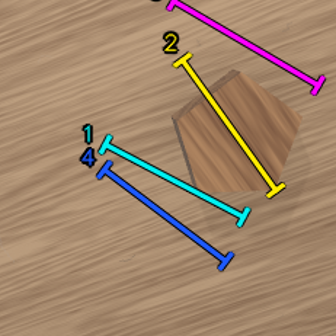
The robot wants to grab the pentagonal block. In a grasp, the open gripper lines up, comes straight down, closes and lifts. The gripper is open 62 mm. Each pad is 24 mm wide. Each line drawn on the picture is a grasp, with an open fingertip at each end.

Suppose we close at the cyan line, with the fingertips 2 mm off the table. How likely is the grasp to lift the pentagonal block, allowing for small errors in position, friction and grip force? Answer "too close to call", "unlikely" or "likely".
unlikely
